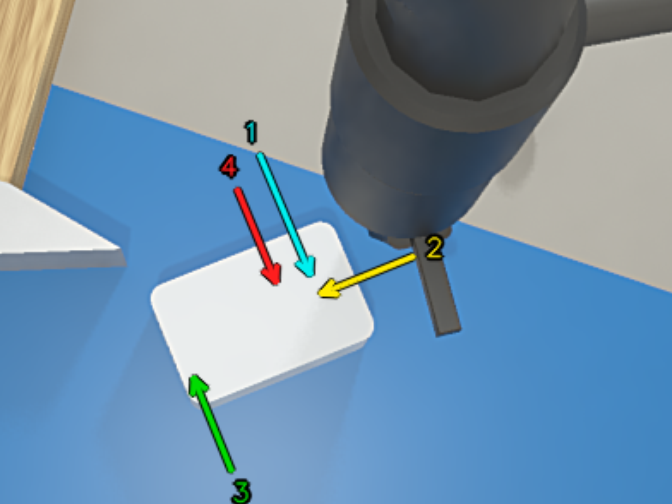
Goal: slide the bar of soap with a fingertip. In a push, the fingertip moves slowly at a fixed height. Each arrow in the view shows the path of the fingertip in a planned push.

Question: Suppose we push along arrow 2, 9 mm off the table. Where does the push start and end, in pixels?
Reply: From (413, 256) to (321, 293)

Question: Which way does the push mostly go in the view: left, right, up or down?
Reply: left

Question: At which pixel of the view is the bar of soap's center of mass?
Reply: (261, 317)

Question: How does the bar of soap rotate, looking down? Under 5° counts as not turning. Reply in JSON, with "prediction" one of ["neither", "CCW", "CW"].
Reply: {"prediction": "neither"}
